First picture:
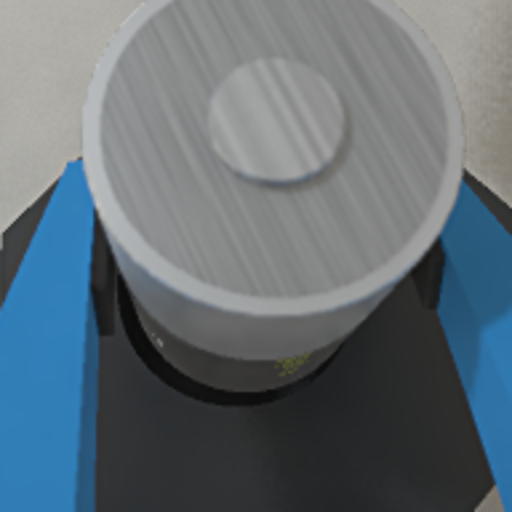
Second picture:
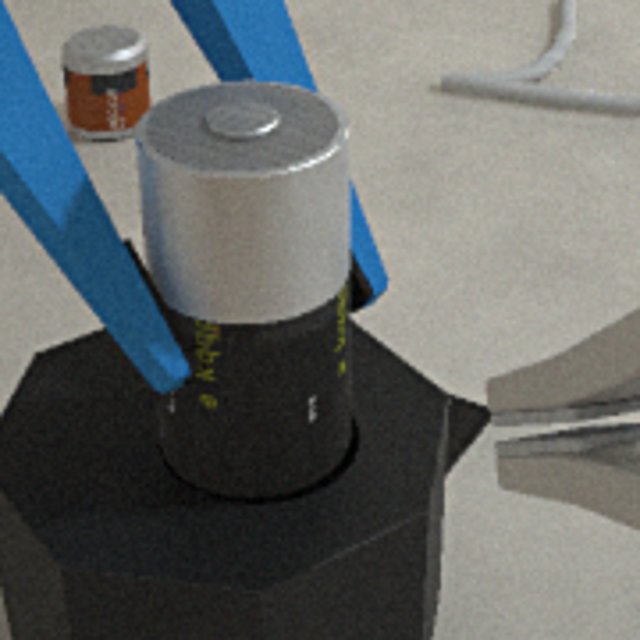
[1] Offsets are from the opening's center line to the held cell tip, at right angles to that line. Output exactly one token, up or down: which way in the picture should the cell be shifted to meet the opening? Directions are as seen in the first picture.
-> down
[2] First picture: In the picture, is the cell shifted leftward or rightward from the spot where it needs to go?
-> It's shifted rightward.
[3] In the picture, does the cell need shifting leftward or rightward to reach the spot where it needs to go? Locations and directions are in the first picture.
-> It needs shifting leftward.
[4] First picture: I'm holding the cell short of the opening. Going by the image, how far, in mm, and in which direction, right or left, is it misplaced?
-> 1.2 mm, right
